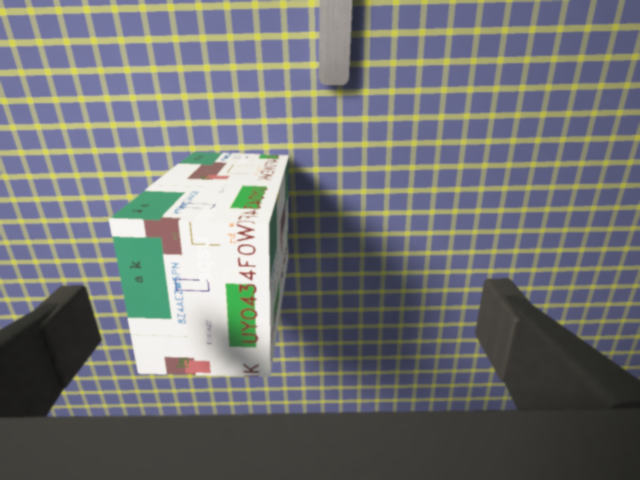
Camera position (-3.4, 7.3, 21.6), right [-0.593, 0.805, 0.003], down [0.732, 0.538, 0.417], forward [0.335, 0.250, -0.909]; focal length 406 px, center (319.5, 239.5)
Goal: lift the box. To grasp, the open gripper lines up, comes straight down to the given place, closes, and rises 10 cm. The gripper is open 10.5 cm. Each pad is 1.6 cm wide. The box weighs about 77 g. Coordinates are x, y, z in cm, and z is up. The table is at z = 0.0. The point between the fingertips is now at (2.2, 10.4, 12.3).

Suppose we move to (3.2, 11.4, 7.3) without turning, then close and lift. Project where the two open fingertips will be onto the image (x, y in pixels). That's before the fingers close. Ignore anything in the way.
(170, 269) and (433, 265)

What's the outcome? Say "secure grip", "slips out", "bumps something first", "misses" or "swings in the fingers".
bumps something first

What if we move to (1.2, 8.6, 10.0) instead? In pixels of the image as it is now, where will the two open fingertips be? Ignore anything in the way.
(89, 218) and (433, 212)

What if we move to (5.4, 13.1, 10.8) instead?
(152, 386) and (452, 381)

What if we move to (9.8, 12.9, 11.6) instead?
(83, 474) and (369, 470)

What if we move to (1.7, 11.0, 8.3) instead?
(172, 248) and (462, 243)
